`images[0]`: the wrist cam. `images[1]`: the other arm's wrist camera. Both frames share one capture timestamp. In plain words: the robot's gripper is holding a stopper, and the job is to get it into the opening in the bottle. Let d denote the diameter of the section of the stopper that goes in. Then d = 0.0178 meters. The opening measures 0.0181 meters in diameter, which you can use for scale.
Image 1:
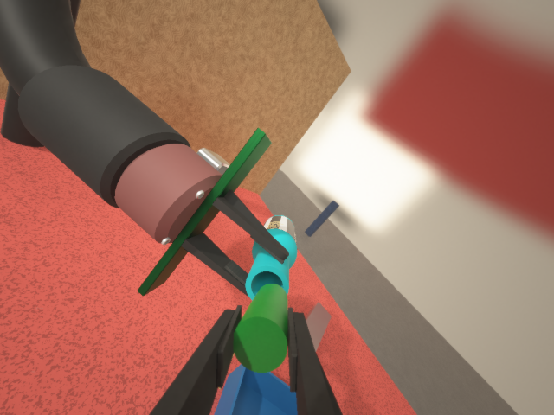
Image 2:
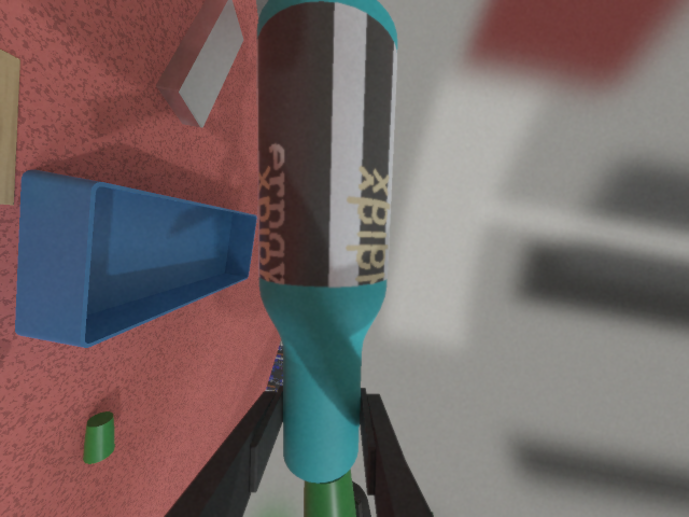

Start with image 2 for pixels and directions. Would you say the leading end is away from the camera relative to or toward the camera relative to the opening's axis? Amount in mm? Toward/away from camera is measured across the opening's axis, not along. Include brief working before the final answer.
Image 2: leading end at [327, 463], opening at [321, 444]
Image 1: leading end at [272, 299], opening at [267, 286]
Let g be the gap along the axis, d the offset away from image 2's camera, and s the offset to the right in image 2
s ≈ 2.1 mm
In image 2 it looks 5.1 mm out along the axis: 0.73 g - 0.69 d + 0.01 s = 5.1
In image 1 it looks 5.1 mm out along the axis: 0.52 g + 0.44 d - 0.73 s = 5.1
Solving: g = 10.0 mm, d = 3.2 mm
Answer: away, 3.2 mm

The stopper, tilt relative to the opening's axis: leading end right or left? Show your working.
Leading end at [327, 463]
10 mm back along its center line: [328, 492]
If it were straight, that would be at [326, 489]
The difference has a component of 2.2 px right
At about 2.9 px/mm, that's 2.2 / 2.9 = 0.8 mm
Its rear end leans asin(0.8 / 10) = 5° that way, so its leading end points left
Answer: left

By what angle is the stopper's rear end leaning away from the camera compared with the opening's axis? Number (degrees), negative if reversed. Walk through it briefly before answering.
Leading end at [327, 463]
10 mm back along its center line: [328, 492]
If it were straight, that would be at [326, 489]
The difference has a component of 3.8 px toward the camera
At about 3.07 px/mm, that's 3.8 / 3.07 = 1.2 mm
Its rear end leans asin(1.2 / 10) = 7° that way, so its leading end points away from the camera
Answer: -7
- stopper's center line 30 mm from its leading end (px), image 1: [260, 339]
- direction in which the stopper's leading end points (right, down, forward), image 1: [0.11, 0.00, 0.99]
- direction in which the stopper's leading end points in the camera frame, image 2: [-0.06, -1.00, 0.02]
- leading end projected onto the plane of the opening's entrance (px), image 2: [327, 436]
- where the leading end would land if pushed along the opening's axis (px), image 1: [273, 287]
